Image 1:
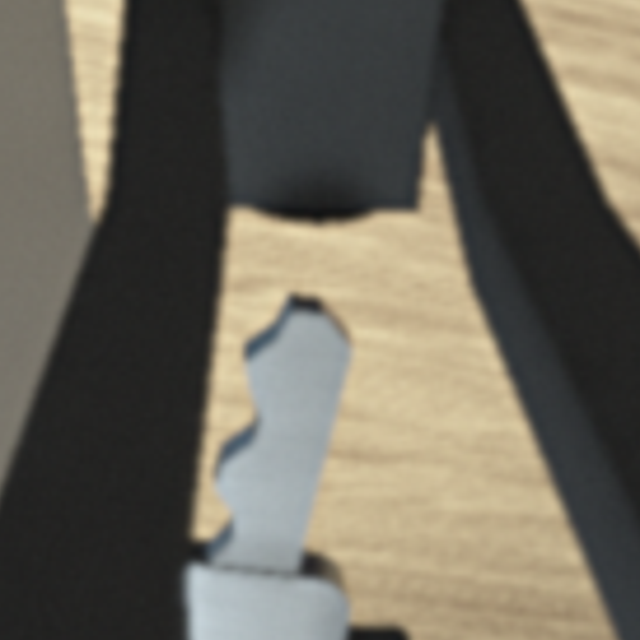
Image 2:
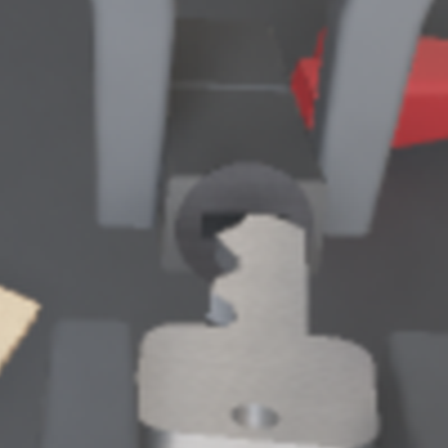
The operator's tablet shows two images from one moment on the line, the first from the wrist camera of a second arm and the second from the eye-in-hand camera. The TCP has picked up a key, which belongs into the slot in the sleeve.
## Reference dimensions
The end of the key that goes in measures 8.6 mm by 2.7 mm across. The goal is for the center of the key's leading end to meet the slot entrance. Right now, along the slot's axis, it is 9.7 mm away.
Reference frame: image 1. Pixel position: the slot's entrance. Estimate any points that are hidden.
(306, 175)
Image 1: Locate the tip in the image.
(306, 303)
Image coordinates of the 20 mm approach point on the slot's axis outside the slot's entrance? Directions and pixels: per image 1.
(288, 373)
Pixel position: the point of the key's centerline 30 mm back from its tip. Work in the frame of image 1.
(239, 580)
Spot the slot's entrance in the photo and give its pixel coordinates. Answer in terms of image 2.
(244, 227)
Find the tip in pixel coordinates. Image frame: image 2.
(260, 227)
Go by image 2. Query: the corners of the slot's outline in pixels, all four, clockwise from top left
(202, 212), (288, 215), (285, 242), (200, 239)
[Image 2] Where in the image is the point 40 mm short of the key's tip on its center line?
(253, 419)
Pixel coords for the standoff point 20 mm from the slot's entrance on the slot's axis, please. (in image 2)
(264, 310)
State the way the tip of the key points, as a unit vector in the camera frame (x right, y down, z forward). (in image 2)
[0.16, -0.43, 0.89]
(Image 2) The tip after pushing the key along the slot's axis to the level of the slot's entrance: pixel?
(250, 190)
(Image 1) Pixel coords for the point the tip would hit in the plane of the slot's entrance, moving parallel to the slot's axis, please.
(315, 203)
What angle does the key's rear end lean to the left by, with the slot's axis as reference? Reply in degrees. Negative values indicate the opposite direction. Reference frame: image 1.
7
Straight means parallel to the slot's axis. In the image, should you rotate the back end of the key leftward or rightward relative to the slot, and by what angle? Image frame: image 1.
Rightward, 7°
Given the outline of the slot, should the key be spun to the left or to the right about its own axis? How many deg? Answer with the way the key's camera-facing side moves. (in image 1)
0°
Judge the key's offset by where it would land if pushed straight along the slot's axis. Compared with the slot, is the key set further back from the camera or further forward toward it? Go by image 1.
Further forward
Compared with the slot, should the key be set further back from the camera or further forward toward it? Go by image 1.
Further back
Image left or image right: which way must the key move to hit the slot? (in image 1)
Image left
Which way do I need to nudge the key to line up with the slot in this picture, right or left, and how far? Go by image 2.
Left, 1.6 mm
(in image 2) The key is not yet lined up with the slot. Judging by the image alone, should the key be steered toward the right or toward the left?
Toward the left
